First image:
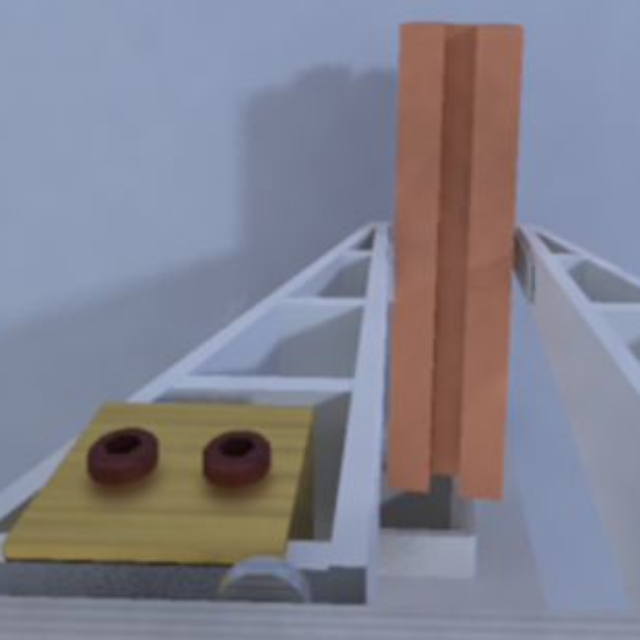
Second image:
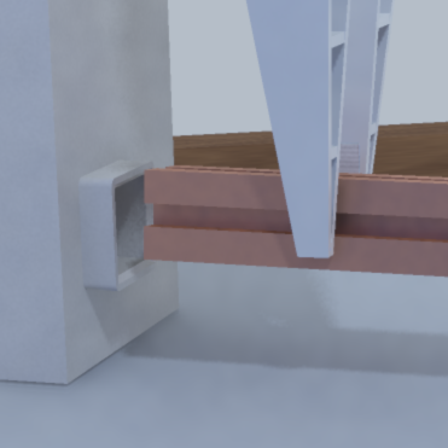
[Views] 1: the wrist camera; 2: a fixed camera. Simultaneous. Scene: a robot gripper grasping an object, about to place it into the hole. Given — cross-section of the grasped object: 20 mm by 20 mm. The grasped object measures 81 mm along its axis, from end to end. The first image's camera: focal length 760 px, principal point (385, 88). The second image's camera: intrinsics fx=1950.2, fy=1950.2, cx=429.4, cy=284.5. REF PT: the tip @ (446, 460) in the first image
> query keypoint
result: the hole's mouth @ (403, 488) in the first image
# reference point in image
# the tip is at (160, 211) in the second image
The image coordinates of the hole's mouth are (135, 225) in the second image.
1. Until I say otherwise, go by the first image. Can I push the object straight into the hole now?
No. Turn the object 7° anticlockwise, as seen from its tail end. Move the object 8.1 mm to the left and 4.8 mm further from the camera. Then guide it straight in.
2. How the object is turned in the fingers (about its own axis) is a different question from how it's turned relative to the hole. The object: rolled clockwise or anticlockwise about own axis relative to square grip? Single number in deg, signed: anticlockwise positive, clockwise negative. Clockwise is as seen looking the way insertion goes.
-7
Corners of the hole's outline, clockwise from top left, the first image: (354, 455), (452, 458), (460, 525), (348, 522)
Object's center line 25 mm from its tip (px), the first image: (451, 332)
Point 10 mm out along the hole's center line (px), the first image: (405, 440)
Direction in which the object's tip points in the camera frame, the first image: [-0.03, 0.99, 0.11]
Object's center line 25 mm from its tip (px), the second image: (265, 216)
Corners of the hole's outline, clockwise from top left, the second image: (116, 189), (149, 174), (153, 258), (120, 277)
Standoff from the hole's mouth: 9.4 mm
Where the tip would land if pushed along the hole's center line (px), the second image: (121, 209)
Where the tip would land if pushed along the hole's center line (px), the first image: (445, 507)
